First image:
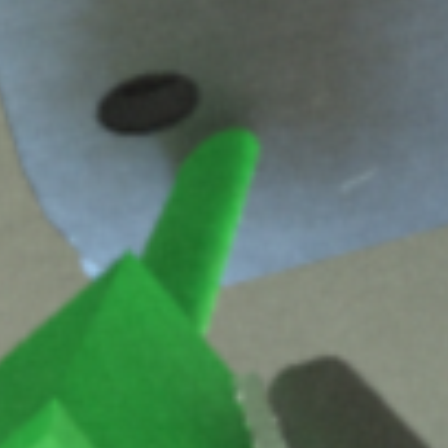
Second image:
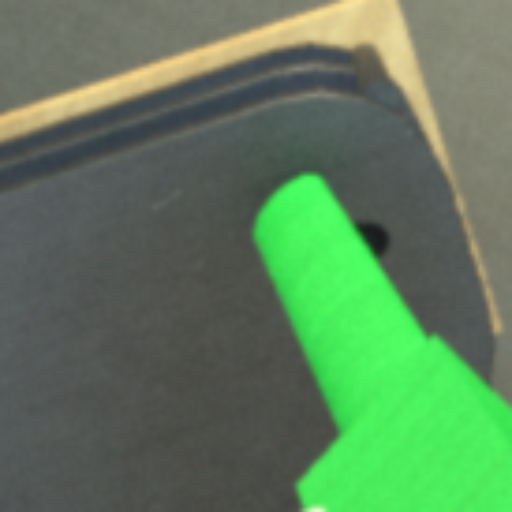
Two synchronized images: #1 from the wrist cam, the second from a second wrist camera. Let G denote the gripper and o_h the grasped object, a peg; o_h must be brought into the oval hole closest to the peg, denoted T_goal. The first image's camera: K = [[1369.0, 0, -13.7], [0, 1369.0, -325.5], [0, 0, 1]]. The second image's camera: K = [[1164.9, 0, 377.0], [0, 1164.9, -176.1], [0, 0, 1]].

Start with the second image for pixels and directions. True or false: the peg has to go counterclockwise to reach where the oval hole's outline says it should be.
False.
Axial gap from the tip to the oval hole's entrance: 1.7 mm
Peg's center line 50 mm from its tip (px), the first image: [146, 352]
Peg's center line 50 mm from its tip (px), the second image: [396, 407]
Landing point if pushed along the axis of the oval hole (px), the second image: [288, 205]

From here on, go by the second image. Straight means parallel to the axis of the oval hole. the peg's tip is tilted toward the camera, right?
yes
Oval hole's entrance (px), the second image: [346, 250]
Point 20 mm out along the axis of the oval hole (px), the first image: [151, 161]
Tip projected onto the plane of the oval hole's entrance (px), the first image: [215, 162]
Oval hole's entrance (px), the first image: [147, 104]
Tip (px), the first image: [216, 167]

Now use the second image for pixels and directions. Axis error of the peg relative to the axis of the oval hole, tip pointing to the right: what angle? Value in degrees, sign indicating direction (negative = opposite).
-10
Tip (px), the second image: [288, 209]

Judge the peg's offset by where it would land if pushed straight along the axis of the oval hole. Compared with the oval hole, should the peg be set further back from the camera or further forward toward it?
Further back

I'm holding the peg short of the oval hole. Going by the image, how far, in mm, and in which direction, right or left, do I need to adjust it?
6.9 mm, right

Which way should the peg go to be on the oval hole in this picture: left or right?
right
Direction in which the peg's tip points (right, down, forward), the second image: [-0.27, -0.05, 0.96]
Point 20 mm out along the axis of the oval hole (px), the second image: [358, 314]
